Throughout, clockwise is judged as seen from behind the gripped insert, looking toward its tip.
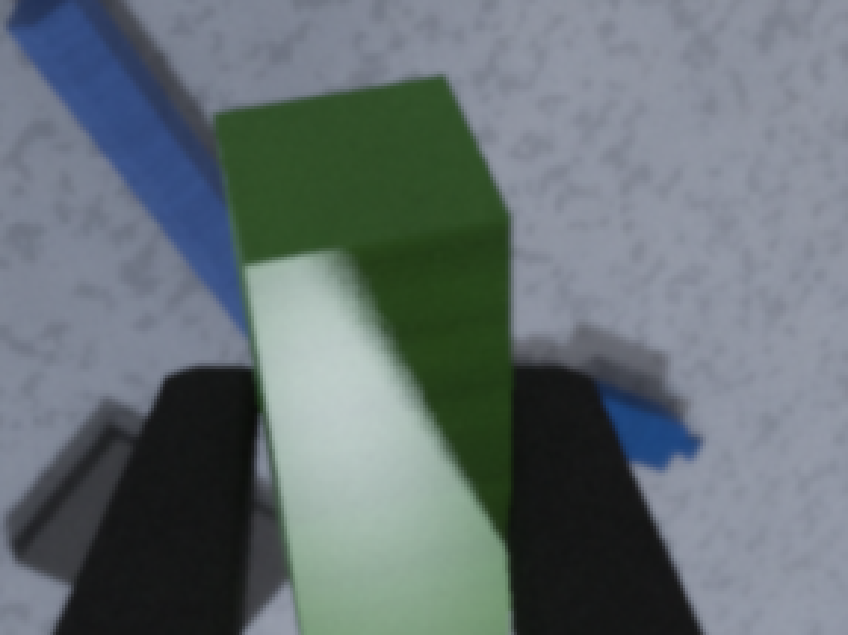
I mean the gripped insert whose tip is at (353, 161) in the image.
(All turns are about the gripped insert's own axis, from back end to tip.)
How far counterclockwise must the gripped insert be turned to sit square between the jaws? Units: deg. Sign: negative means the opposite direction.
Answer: 12

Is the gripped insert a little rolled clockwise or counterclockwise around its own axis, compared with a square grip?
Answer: Clockwise
